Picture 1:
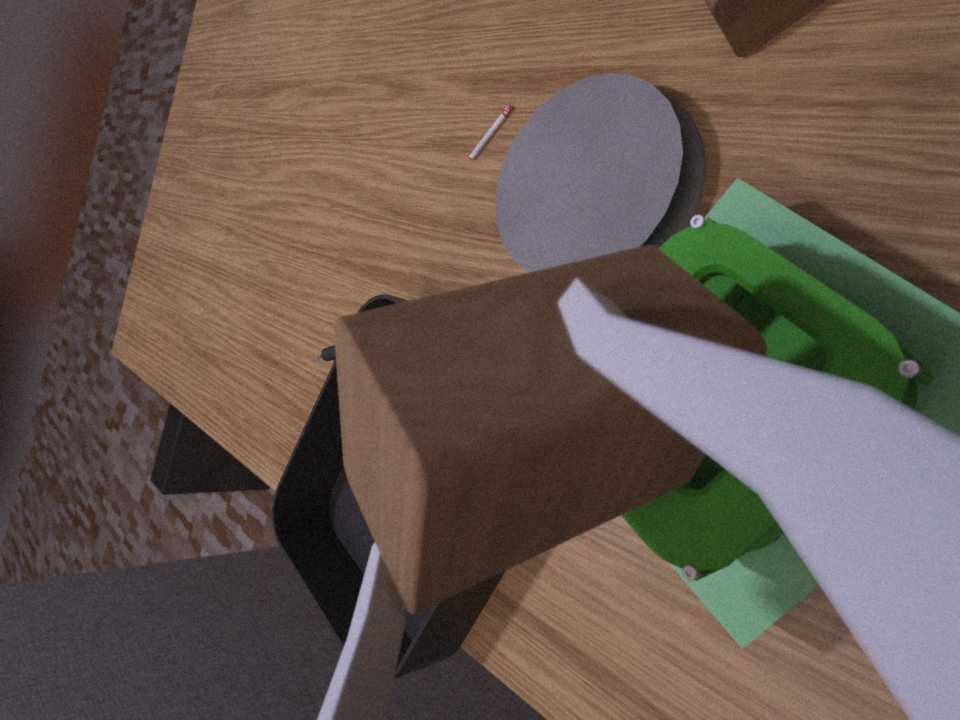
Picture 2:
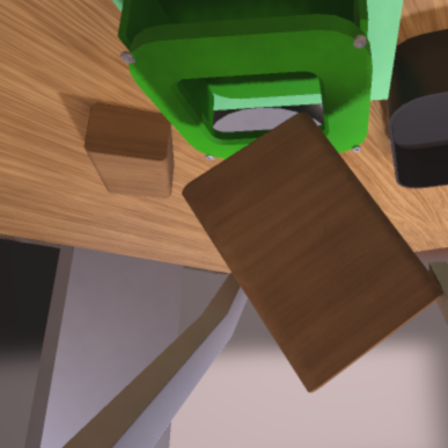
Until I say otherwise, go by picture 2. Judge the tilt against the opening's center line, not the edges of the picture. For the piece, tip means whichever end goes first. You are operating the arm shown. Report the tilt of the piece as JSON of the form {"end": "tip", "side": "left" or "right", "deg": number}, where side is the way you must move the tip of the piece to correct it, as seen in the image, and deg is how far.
{"end": "tip", "side": "right", "deg": 32.5}
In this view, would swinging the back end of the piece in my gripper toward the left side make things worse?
No
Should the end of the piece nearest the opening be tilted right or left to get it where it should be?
right
